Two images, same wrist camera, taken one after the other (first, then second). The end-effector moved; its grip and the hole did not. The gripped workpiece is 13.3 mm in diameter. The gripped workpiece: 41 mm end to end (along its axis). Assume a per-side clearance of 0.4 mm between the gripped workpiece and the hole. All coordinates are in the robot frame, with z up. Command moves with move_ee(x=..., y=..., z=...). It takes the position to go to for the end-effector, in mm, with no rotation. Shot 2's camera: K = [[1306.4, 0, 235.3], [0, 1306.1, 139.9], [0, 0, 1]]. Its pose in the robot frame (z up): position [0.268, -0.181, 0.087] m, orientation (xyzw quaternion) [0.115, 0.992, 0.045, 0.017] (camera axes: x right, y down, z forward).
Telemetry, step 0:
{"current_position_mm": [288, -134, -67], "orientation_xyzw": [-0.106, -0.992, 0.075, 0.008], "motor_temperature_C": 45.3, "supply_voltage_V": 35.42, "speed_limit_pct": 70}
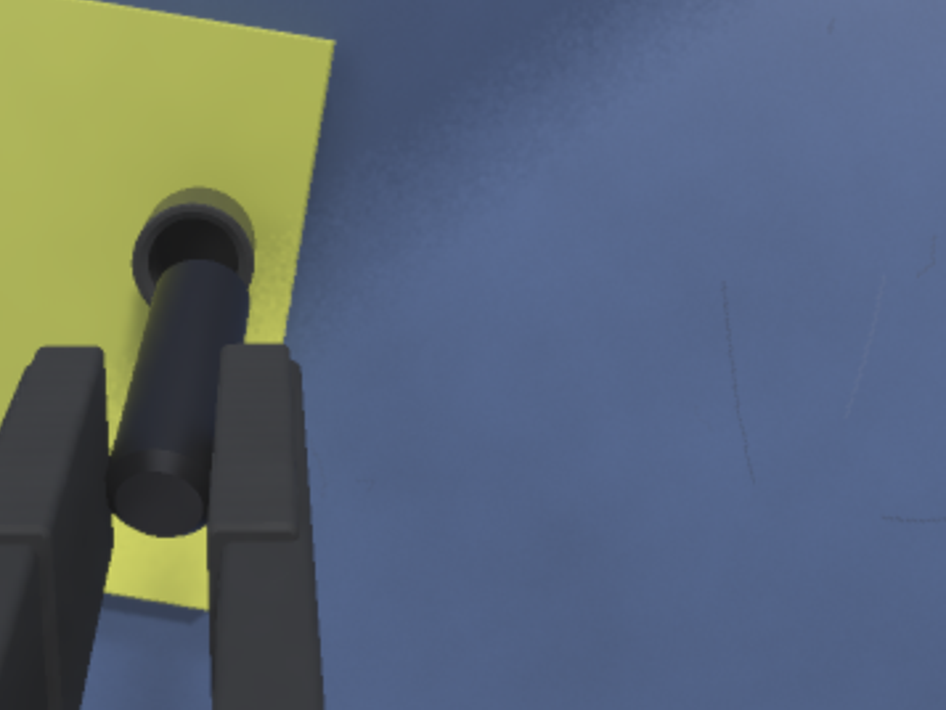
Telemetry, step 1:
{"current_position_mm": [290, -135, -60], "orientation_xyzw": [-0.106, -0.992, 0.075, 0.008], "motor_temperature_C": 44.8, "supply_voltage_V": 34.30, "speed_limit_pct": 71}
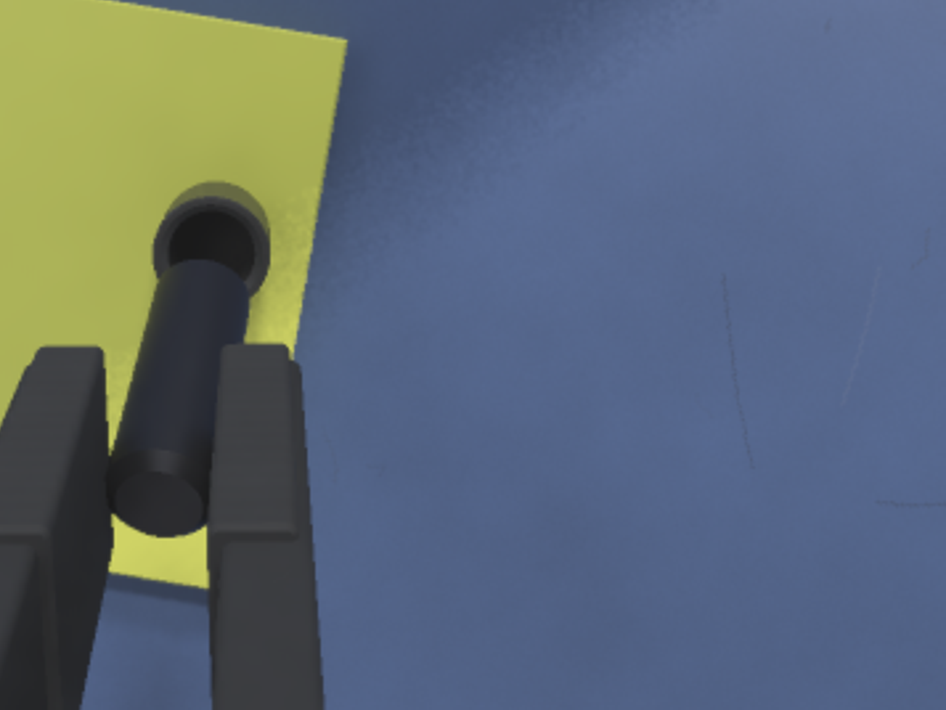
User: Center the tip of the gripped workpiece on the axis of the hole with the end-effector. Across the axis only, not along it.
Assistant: move_ee(x=290, y=-135, z=-60)
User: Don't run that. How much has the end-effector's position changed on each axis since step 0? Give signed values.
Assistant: [2, -1, 7]
